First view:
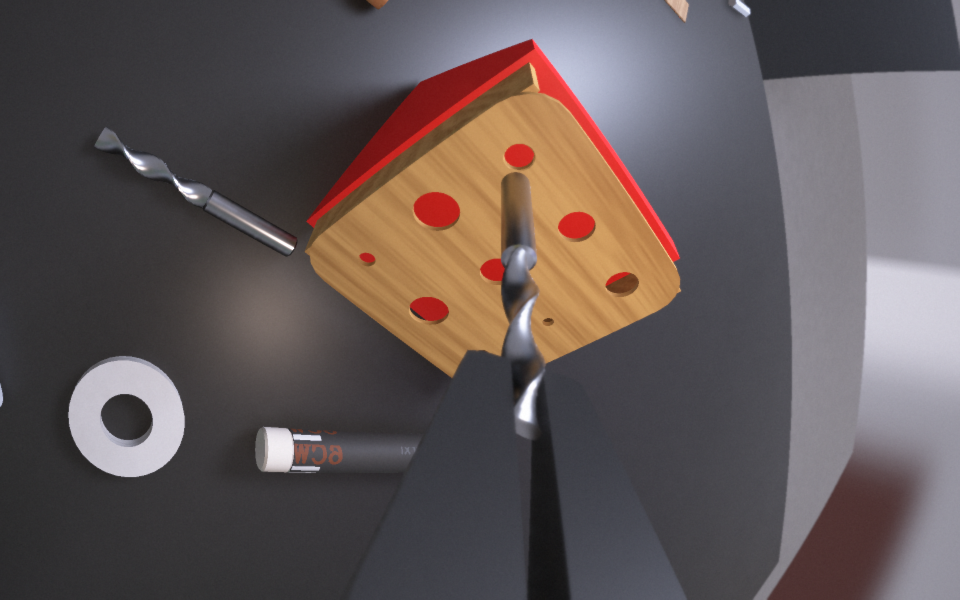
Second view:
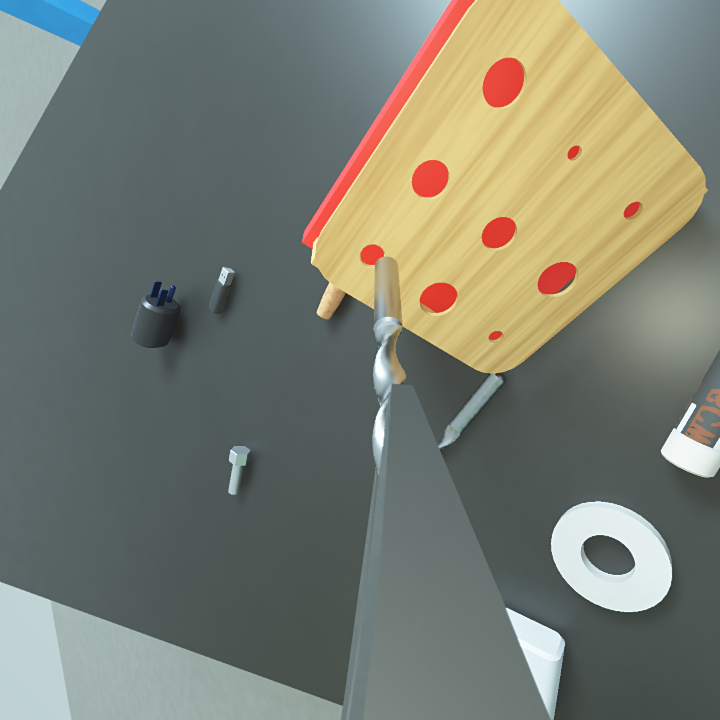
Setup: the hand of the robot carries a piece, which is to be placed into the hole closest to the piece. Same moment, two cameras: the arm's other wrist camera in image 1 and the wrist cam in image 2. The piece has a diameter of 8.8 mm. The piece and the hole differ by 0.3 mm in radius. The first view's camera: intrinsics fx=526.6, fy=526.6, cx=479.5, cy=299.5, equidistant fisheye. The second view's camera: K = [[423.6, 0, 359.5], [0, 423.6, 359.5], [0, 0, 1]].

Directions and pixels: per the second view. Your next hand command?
Tilt the piece's back end 4 degrees right, pivoting on its leading end. Shift the piece 4.6 mm left and 0.8 mm to the near side. Then slide it straight in.

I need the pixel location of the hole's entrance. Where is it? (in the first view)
(519, 157)

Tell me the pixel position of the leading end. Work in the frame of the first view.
(515, 183)

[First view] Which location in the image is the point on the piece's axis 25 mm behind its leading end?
(517, 228)

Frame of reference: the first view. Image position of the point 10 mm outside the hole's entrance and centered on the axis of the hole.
(520, 174)

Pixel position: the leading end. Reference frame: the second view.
(386, 266)

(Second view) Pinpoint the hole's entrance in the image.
(372, 256)

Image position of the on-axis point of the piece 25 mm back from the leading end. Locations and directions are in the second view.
(387, 303)

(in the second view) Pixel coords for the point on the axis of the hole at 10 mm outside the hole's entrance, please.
(373, 268)

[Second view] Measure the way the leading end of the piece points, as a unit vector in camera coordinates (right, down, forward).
[0.03, -0.65, 0.76]

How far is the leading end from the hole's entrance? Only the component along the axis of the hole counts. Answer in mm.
8.2 mm

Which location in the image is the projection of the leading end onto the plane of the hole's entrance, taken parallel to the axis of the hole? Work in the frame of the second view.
(384, 256)

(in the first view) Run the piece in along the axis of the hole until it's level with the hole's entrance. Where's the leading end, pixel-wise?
(514, 169)

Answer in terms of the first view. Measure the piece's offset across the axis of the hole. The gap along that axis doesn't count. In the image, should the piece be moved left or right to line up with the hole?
Right

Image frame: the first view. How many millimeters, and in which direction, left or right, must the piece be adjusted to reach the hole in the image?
1.9 mm, right
